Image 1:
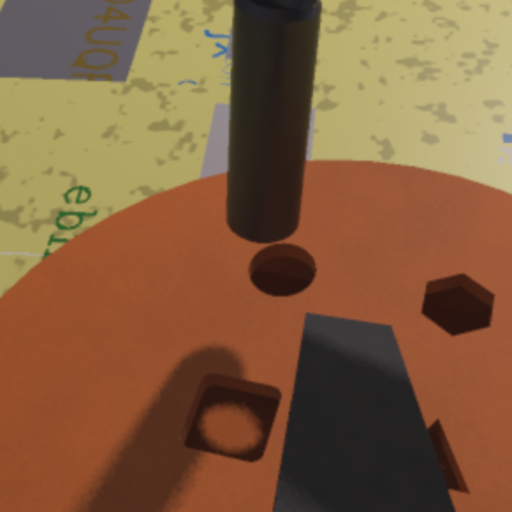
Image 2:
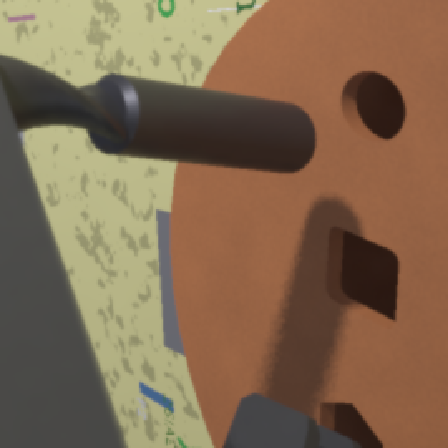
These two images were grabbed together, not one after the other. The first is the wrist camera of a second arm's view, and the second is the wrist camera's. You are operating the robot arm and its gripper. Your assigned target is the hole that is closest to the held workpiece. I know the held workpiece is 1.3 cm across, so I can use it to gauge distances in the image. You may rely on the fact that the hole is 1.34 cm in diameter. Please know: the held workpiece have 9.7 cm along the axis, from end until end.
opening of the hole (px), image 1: [282, 269]
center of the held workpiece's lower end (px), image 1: [262, 224]
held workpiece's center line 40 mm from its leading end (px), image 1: [276, 17]
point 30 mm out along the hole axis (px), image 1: [276, 161]
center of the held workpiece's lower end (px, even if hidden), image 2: [289, 137]
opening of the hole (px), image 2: [371, 106]
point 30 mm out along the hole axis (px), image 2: [252, 113]
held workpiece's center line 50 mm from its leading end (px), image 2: [73, 108]
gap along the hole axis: 19.2 mm
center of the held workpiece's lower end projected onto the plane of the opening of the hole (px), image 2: [362, 132]
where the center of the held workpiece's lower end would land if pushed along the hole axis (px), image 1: [267, 289]
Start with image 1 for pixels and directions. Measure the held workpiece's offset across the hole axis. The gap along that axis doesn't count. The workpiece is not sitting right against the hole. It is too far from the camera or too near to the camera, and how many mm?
Too near to the camera, by 4.6 mm.
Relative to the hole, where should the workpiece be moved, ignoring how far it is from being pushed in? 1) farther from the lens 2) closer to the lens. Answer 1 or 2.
1
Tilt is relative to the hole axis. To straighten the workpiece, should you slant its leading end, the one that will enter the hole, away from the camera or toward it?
away
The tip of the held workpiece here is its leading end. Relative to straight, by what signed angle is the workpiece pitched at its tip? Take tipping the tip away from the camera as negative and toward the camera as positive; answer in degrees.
+8.2°
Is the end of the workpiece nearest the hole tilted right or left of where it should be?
left
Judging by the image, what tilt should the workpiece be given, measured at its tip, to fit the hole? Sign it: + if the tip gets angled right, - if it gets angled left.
6.3°
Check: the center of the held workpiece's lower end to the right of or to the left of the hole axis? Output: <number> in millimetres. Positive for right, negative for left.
-3.2
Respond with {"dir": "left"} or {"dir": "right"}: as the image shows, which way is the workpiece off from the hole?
{"dir": "left"}
